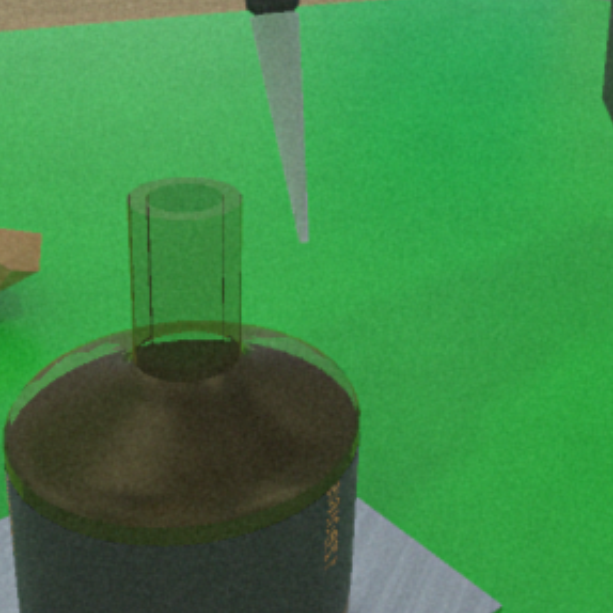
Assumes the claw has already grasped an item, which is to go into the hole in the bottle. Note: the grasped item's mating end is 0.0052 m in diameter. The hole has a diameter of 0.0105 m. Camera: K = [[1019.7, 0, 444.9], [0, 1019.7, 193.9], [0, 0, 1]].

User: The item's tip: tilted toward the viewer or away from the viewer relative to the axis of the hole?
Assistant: Toward
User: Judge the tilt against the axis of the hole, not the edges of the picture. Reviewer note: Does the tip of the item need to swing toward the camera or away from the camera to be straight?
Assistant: The tip needs to swing 19° away from the camera.
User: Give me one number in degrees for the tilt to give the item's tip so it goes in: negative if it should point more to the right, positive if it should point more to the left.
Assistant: +8°
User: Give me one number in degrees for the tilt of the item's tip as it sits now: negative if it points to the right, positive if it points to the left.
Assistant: -8°
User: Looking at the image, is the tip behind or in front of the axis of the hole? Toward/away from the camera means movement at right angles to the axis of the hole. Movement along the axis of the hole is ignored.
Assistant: In front
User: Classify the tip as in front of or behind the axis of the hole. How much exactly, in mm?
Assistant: 35 mm in front
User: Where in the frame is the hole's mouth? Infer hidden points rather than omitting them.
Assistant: (185, 197)
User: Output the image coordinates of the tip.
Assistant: (304, 241)
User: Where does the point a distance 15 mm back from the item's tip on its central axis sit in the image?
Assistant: (285, 102)
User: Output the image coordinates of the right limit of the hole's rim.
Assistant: (223, 197)
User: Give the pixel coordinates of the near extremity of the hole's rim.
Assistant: (183, 212)
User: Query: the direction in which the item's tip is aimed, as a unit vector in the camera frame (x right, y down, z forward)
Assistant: [0.12, 0.99, 0.08]
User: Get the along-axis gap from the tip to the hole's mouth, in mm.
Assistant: 10
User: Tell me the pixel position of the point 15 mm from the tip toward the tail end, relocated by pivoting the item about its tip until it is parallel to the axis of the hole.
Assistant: (308, 108)
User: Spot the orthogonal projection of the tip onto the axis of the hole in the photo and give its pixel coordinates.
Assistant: (184, 130)
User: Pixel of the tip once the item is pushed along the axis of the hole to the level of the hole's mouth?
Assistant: (301, 321)
